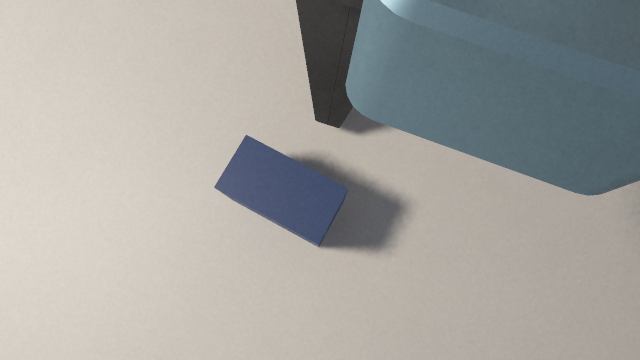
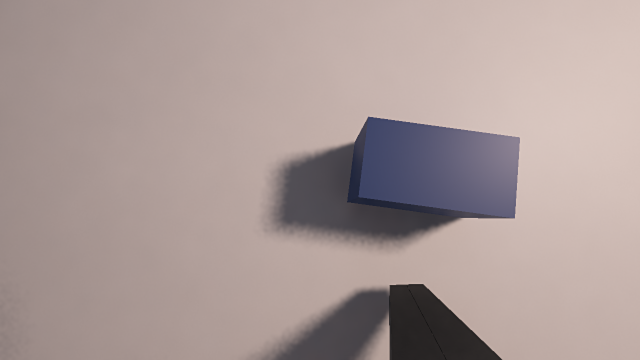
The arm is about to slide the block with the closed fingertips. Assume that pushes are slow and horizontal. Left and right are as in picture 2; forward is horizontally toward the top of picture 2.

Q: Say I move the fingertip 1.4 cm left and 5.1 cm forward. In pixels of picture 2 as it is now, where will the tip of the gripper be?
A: (367, 165)

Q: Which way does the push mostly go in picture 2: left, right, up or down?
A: up

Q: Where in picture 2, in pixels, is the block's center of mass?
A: (422, 174)

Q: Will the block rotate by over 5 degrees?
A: Yes.
